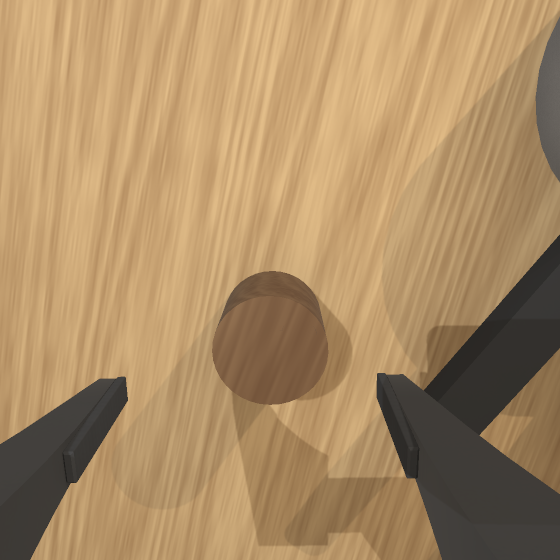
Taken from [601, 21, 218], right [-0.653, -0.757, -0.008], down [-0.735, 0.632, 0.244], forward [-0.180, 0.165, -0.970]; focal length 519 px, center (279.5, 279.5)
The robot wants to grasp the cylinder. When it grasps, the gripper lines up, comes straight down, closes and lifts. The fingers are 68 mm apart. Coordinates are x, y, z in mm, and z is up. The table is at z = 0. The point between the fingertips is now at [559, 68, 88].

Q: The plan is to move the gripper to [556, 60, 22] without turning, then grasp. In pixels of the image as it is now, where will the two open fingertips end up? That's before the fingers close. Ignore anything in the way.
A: [197, 307] and [369, 304]

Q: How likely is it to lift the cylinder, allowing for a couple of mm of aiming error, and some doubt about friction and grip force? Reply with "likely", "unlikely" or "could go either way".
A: could go either way

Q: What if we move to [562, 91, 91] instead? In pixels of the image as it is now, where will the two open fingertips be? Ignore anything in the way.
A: [59, 435] and [306, 432]

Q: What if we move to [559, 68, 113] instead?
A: [96, 436] and [394, 432]

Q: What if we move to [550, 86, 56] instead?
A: [137, 395] and [335, 392]

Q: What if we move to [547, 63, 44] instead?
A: [198, 347] and [388, 344]
